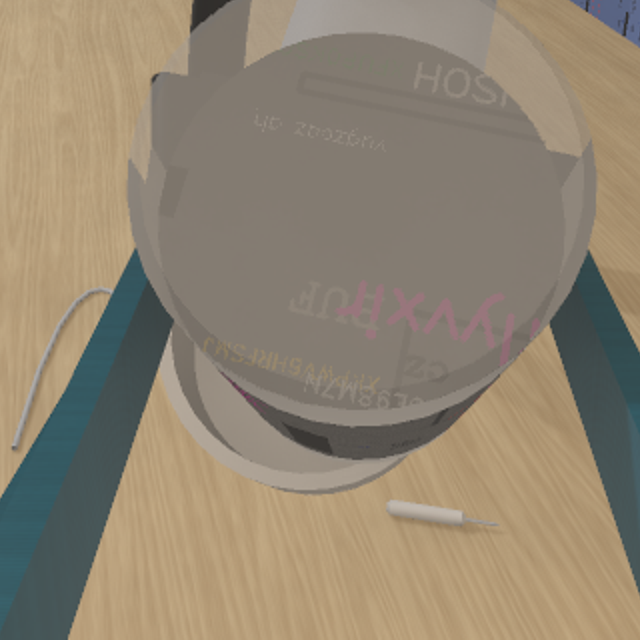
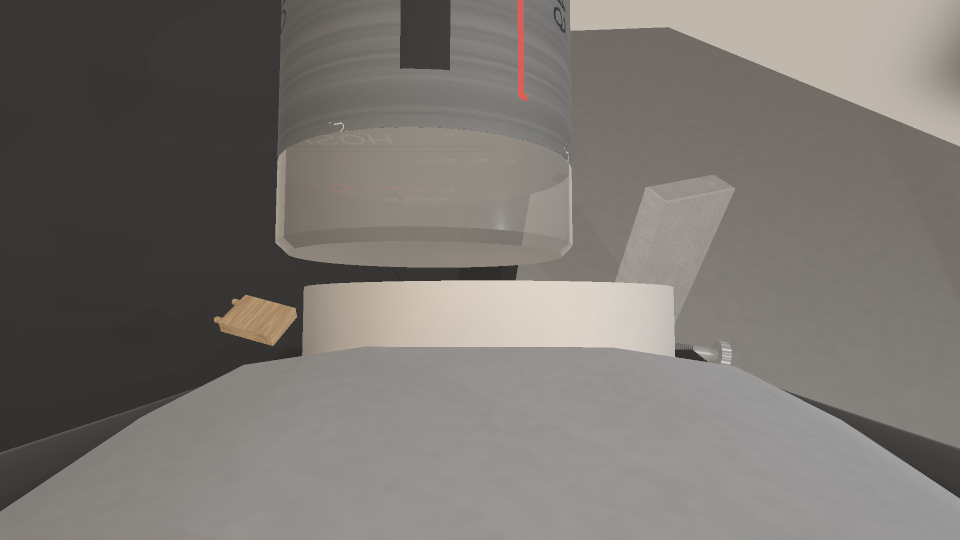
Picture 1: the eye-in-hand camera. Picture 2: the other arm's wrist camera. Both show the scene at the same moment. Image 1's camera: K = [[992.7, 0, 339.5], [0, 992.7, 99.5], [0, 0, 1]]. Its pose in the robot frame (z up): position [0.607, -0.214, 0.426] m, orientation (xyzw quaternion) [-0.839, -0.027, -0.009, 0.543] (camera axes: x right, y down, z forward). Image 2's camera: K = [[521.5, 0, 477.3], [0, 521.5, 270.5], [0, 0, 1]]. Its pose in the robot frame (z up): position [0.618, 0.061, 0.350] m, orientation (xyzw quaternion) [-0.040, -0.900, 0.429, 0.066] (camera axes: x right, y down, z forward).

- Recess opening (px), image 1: (308, 326)
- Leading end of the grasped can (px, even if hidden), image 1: (360, 328)
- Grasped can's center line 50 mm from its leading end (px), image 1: (360, 279)
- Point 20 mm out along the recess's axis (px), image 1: (304, 310)
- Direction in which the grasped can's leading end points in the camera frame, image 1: [0.02, 0.39, 0.92]
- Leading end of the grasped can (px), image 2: (427, 257)
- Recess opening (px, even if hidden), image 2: (487, 289)
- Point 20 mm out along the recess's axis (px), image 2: (487, 194)
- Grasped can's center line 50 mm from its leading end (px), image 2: (429, 25)
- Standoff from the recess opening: 6.5 mm
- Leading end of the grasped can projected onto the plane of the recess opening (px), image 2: (427, 289)
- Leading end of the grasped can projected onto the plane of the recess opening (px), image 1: (360, 333)
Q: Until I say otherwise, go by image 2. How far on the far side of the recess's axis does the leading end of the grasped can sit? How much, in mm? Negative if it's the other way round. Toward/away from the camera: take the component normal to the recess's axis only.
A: -0.5
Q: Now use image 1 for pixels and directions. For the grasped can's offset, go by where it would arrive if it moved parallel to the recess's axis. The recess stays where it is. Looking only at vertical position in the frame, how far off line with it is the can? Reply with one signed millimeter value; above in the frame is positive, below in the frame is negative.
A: -1.6 mm
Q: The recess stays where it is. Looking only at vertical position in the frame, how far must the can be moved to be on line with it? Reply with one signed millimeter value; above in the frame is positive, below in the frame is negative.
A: +1.6 mm
